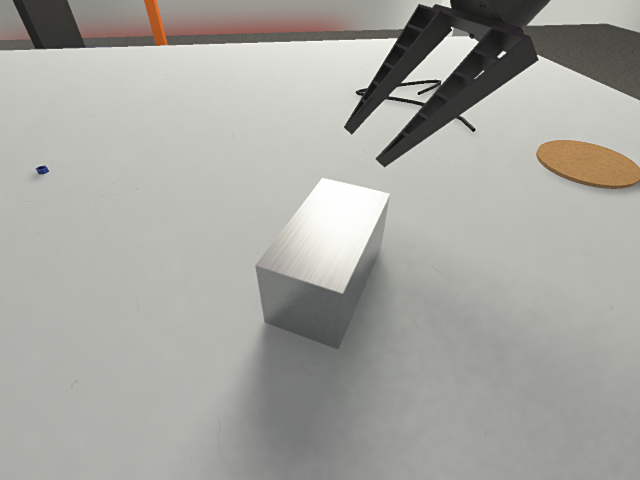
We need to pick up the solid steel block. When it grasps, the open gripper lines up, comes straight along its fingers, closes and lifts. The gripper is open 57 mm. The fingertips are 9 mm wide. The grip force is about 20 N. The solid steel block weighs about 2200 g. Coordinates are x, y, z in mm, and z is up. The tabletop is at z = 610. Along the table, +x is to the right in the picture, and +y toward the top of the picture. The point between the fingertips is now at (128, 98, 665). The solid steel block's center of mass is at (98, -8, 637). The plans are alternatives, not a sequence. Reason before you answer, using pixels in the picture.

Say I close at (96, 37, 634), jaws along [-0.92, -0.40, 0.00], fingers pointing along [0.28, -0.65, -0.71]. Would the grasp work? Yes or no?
Open fingertips: (292, 226) and (358, 209)
Their height above the table: 24 mm
Way in: clear.
The fingers overlap it by 19 mm from their tips.
They meet a corner or a slope.
That's too steep for friction to hold.
Answer: No

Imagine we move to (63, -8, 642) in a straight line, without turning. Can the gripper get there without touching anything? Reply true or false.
Path of the gripper's tip: (362, 146) to (278, 250)
Height above the table: 55 mm to 32 mm
After 34 mm, a finger hits the solid steel block at (358, 189).
Answer: false
